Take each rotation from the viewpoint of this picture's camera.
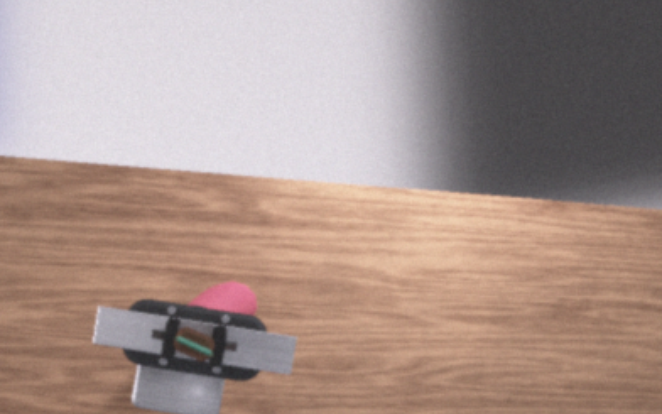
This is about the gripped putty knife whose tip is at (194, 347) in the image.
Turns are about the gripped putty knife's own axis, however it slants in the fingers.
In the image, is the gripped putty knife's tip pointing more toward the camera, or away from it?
Toward

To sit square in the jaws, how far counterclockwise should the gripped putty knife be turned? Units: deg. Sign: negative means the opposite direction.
15
